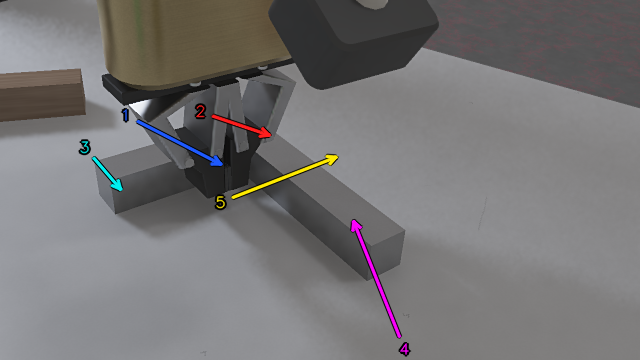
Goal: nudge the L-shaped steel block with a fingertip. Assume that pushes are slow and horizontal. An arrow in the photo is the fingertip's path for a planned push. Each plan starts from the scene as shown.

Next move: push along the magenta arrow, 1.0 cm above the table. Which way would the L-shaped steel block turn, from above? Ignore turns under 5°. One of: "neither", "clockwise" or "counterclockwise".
counterclockwise

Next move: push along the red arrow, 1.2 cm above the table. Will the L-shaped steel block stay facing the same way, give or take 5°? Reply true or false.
false
